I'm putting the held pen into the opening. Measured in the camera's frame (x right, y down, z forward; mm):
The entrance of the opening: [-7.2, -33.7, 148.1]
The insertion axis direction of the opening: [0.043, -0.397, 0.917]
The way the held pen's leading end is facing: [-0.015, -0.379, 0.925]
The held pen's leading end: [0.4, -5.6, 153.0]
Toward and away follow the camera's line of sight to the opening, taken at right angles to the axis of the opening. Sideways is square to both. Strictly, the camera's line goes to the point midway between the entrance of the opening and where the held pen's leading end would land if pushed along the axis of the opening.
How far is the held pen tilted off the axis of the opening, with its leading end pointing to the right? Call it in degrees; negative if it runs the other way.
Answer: -3
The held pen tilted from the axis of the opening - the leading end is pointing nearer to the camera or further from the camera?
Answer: Further
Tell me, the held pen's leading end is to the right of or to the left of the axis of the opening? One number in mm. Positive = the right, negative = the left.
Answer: 14
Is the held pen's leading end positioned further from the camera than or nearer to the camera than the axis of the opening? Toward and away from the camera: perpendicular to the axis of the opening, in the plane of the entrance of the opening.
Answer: Further
